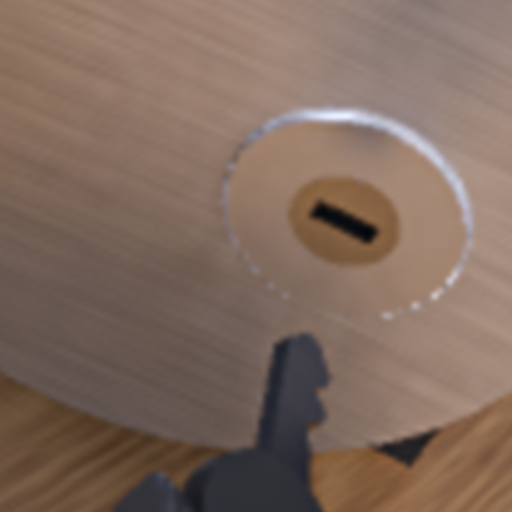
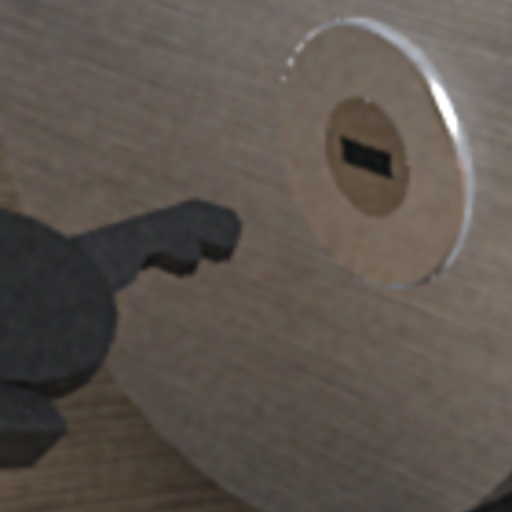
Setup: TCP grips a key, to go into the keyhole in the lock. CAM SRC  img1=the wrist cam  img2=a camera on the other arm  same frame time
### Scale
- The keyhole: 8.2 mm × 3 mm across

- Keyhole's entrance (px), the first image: [344, 221]
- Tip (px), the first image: [306, 343]
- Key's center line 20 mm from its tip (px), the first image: [283, 477]
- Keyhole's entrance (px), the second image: [366, 157]
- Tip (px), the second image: [233, 223]
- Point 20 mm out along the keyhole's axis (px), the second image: [226, 203]
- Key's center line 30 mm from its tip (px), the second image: [9, 297]
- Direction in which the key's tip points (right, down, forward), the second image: [0.64, -0.32, 0.70]
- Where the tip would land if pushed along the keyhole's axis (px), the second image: [366, 179]
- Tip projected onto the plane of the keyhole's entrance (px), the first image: [336, 236]
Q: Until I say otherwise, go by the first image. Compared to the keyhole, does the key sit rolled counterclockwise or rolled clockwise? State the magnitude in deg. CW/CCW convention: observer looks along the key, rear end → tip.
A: Clockwise, 29 deg
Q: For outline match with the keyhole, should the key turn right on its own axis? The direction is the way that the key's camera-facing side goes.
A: No
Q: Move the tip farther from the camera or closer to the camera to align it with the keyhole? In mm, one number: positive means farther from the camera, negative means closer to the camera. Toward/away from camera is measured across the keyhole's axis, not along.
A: -2
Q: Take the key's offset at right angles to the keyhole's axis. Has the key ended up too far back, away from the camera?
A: Yes
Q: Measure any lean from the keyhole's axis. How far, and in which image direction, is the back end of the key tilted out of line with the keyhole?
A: 5° to the right
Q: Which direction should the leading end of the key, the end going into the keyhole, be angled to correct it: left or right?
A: right
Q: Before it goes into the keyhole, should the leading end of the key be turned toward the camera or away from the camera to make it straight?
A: toward
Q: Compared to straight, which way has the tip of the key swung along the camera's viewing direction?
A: Away from the camera
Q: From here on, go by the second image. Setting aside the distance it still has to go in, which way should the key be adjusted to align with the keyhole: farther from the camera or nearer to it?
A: Nearer
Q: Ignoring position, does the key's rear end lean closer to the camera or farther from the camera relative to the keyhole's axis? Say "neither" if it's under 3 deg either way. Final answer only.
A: Closer
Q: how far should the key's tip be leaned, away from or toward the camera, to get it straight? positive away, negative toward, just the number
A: -5°
